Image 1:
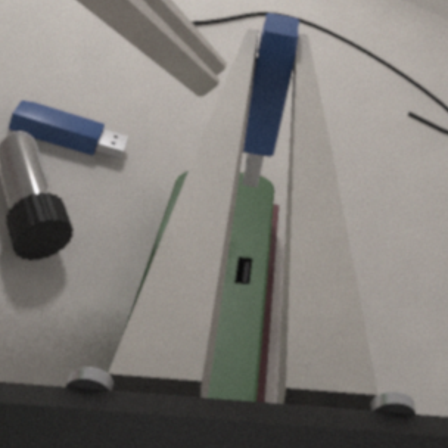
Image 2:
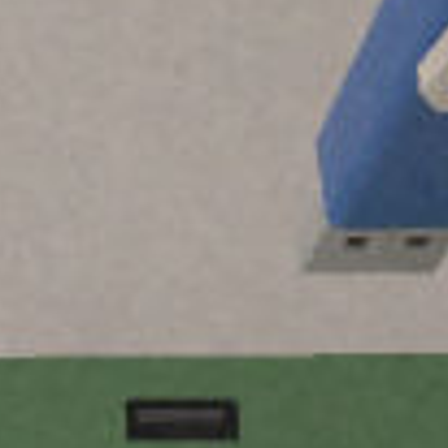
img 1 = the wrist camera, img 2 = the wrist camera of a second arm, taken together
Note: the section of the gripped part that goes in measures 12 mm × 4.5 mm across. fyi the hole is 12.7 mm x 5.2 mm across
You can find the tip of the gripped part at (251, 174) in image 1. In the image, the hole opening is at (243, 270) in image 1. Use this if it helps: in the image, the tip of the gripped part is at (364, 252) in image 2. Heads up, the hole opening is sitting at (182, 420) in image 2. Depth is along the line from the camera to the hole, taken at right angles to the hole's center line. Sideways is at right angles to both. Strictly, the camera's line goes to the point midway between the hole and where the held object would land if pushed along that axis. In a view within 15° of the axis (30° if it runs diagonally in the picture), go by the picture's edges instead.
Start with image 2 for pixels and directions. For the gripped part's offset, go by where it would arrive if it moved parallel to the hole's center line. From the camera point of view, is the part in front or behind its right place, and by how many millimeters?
Behind, 4.4 mm

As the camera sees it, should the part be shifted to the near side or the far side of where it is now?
the near side

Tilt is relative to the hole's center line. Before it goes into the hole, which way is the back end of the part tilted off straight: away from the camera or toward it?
The back end is tilted 6° away from the camera.

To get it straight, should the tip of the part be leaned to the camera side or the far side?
Lean it 6° to the far side.
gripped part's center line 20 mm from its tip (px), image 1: (262, 118)
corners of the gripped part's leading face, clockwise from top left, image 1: (245, 161), (260, 163), (257, 188), (242, 185)
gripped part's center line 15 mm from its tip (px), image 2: (416, 162)
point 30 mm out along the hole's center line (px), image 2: (235, 320)
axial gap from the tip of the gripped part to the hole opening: 45.8 mm
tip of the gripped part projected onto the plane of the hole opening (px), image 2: (257, 419)
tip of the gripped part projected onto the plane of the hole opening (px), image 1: (241, 288)

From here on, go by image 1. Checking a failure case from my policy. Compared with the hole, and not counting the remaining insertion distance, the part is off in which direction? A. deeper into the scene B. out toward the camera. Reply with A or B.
B

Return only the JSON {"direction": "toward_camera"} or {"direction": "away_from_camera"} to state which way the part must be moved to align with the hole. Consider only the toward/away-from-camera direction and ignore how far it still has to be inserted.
{"direction": "away_from_camera"}

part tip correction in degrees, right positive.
5

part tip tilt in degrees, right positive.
-5
